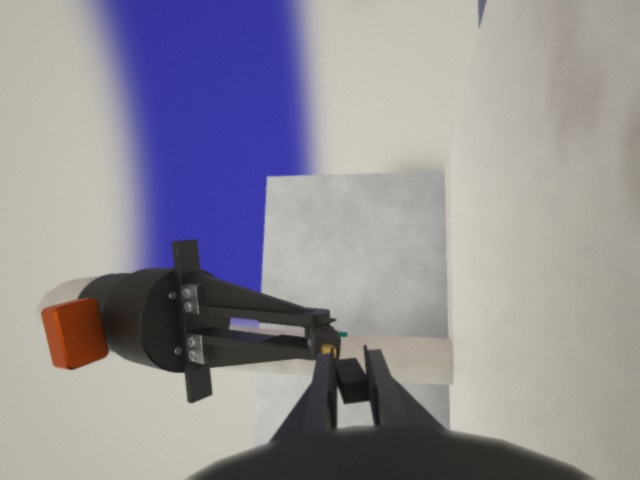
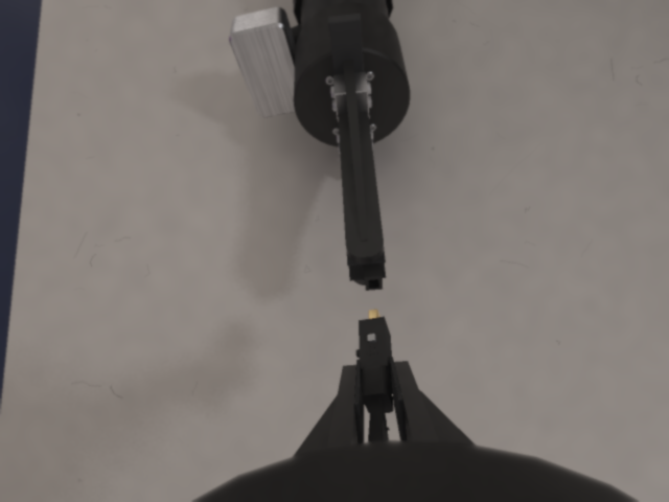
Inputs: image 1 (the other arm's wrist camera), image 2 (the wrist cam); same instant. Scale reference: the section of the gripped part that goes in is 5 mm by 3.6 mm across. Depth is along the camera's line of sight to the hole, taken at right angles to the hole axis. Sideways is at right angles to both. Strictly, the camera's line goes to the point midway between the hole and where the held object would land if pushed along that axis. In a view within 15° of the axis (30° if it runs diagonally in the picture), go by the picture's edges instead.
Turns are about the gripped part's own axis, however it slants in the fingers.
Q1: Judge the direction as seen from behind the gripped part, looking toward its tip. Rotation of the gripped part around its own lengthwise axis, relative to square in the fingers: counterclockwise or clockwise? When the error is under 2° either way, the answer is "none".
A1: Counterclockwise

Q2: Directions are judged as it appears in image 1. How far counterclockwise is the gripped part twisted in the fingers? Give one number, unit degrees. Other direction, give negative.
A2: -10

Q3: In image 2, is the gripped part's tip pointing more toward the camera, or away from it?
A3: Away

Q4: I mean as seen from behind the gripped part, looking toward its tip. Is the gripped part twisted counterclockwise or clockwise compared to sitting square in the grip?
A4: Counterclockwise
